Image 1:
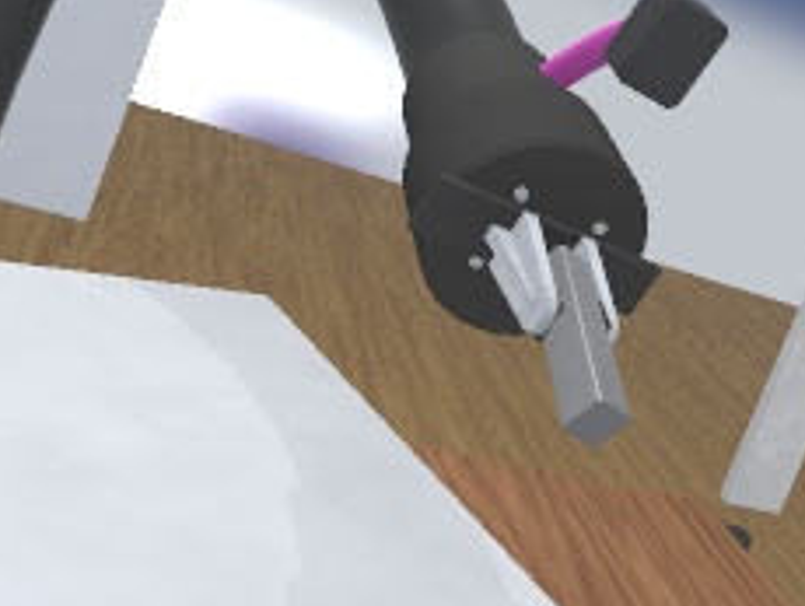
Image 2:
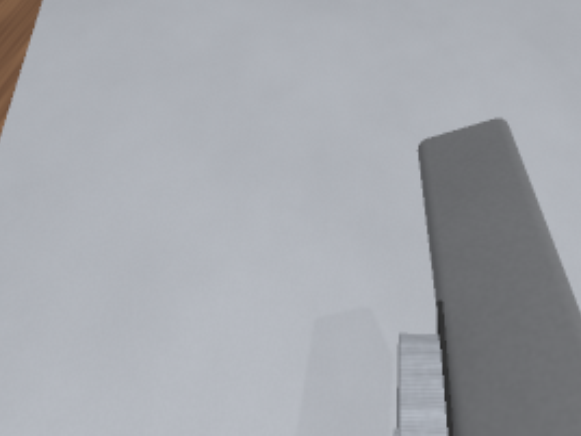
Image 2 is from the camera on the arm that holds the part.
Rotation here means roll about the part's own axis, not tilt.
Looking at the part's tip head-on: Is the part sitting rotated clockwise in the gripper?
Yes
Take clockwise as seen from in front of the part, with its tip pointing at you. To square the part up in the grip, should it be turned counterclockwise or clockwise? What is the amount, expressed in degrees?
Counterclockwise, 16 degrees
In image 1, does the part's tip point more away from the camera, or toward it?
Toward
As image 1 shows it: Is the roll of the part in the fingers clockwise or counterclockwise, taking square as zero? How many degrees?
Clockwise, 16 degrees
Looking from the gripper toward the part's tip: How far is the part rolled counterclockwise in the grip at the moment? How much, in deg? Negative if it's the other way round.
16
